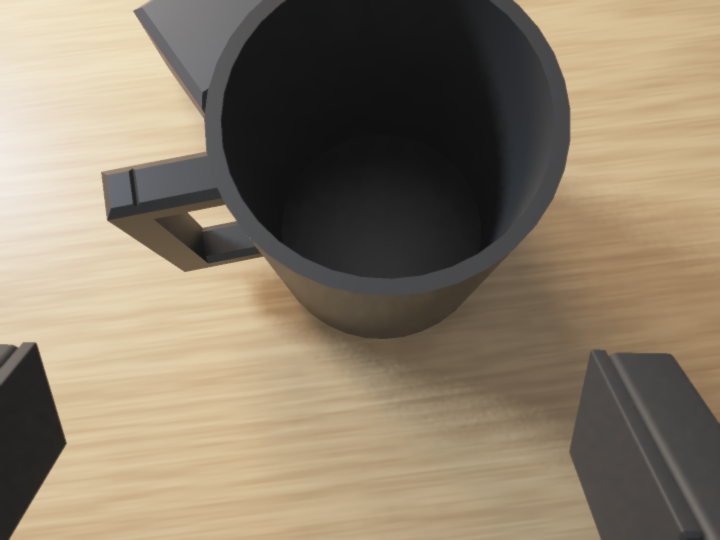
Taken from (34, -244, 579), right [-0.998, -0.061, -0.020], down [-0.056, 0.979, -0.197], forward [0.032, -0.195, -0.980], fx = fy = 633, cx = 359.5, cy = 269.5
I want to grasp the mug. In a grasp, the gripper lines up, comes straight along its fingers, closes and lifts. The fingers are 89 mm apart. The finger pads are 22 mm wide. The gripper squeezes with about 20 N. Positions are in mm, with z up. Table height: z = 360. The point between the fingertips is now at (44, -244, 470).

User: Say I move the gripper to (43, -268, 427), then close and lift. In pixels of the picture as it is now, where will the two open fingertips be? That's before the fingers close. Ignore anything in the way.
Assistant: (159, 293) and (524, 297)

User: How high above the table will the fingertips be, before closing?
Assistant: 67 mm

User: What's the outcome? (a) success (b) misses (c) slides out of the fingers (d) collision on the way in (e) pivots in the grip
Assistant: c

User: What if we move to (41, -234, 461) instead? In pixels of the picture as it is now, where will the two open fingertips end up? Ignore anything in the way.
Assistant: (82, 451) and (578, 459)

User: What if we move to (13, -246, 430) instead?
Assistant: (271, 391) and (658, 396)

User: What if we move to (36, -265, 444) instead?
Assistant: (164, 296) and (578, 300)

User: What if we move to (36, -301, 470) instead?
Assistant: (141, 86) and (618, 88)

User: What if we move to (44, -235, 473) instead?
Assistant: (35, 447) and (585, 457)

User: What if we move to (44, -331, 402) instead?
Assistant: (208, 100) and (503, 101)
